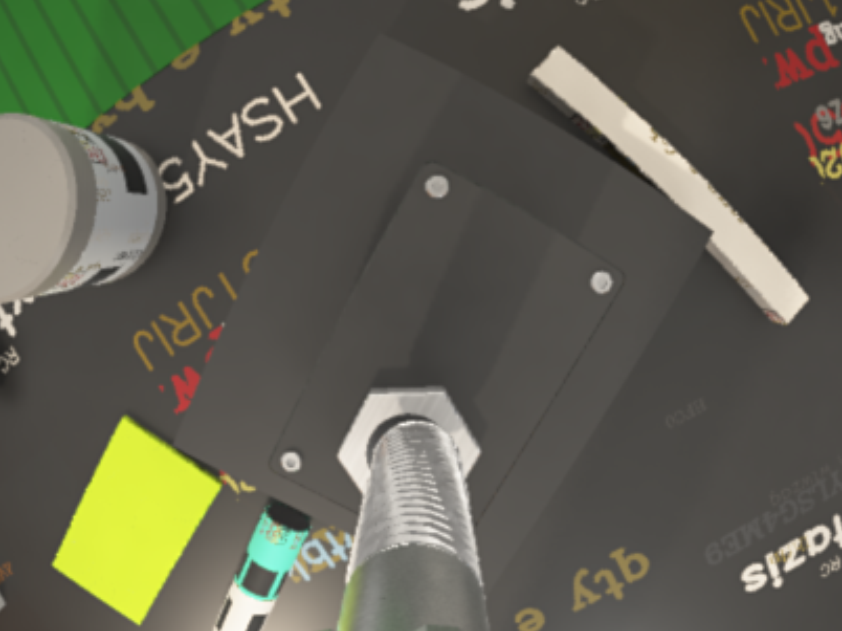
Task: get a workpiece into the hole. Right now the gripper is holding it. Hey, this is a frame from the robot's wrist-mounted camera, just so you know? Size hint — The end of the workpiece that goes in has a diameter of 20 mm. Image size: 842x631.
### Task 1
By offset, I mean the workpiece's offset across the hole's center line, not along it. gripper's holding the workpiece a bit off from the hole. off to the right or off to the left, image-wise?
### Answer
to the right
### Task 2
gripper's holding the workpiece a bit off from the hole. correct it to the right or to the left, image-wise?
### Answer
to the left
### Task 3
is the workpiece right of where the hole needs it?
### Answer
yes
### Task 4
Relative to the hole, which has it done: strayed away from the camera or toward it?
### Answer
toward
